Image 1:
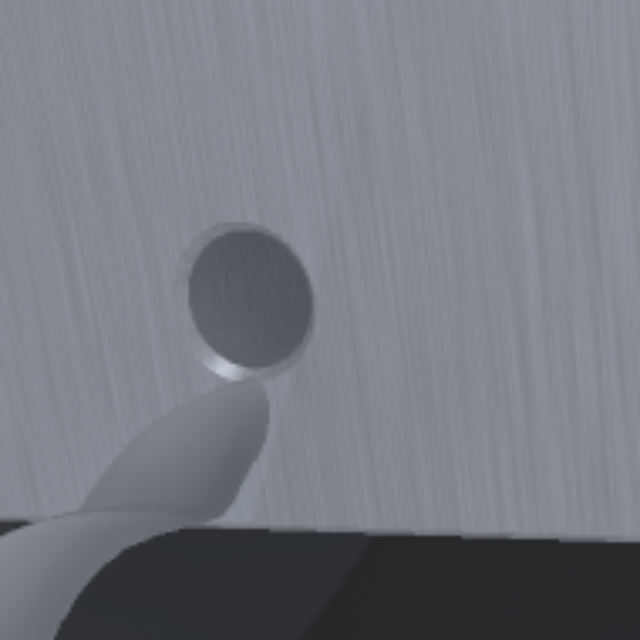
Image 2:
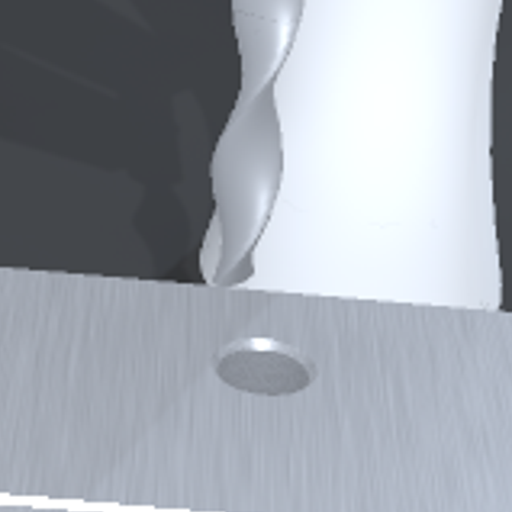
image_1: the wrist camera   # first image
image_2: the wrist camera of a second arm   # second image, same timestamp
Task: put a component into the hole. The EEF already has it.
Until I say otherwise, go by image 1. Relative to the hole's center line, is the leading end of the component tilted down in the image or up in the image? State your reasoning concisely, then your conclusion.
Leading end at (244, 426)
20 mm back along its center line: (75, 552)
If it were straight, that would be at (73, 524)
The difference has a component of 26.8 px down in the image
At about 14.36 px/mm, that's 26.8 / 14.36 = 1.9 mm
Its rear end leans asin(1.9 / 20) = 5° that way, so its leading end points up in the image
Answer: Up
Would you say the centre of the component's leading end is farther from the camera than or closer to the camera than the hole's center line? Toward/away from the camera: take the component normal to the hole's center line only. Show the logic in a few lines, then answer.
Image 1: leading end at (244, 426), hole at (241, 303)
Image 2: leading end at (233, 275), hole at (263, 366)
Let g be the gap along the axis, d the offset away from image 1's camera, and s the offset downward in image 1
s ≈ 8.4 mm
In image 1 it looks 3.4 mm out along the axis: 0.61 g + 0.79 d - 0.04 s = 3.4
In image 2 it looks -4.8 mm across the axis (right is positive): 0.9 d - 0.43 s = -4.8
Solving: g = 7.8 mm, d = -1.3 mm
Answer: Closer
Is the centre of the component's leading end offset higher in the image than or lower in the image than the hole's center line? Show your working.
Leading end at (244, 426), hole at (241, 303)
Gap along the axis ≈ 7.9 mm
Pushed straight in, it lands at (304, 392)
Its miss has a component of 107.9 px down in the image
Scale that way ≈ 12.89 px/mm
Offset = 107.9 / 12.89 = 8.4 mm
Answer: Lower
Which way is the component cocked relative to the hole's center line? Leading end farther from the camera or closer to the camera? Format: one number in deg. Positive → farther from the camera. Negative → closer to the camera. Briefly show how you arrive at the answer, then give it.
Leading end at (244, 426)
20 mm back along its center line: (75, 552)
If it were straight, that would be at (73, 524)
The difference has a component of 13.5 px farther from the camera
At about 10.47 px/mm, that's 13.5 / 10.47 = 1.3 mm
Its rear end leans asin(1.3 / 20) = 4° that way, so its leading end points closer to the camera
Answer: -4
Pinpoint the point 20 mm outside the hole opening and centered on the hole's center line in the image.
(77, 387)
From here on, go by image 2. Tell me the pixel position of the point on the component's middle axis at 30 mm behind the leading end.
(263, 39)
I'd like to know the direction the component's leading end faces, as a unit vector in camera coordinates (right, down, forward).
[-0.10, 0.96, 0.25]
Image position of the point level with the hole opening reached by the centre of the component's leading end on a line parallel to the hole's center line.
(227, 332)
